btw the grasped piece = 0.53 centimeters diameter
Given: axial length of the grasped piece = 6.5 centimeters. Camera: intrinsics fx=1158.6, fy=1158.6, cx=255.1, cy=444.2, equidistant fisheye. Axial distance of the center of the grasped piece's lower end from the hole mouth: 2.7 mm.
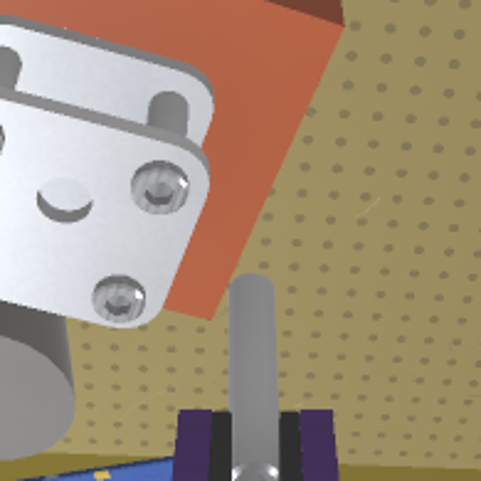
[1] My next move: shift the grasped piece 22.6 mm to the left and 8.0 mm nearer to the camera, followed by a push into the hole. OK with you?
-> Yes. It's already straight, so go ahead.
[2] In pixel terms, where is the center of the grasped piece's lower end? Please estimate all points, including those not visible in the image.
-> x=251, y=287
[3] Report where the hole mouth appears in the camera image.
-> x=64, y=200
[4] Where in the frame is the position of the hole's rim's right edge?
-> x=92, y=203
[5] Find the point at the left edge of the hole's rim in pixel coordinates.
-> x=36, y=198
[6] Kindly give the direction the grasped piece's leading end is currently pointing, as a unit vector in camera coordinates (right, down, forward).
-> [-0.01, -0.76, 0.65]
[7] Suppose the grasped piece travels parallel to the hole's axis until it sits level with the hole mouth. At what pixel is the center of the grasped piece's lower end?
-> x=251, y=272
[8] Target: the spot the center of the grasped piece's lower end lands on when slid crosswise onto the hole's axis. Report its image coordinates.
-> x=61, y=215
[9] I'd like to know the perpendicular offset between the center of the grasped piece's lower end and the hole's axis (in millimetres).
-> 23.9 mm
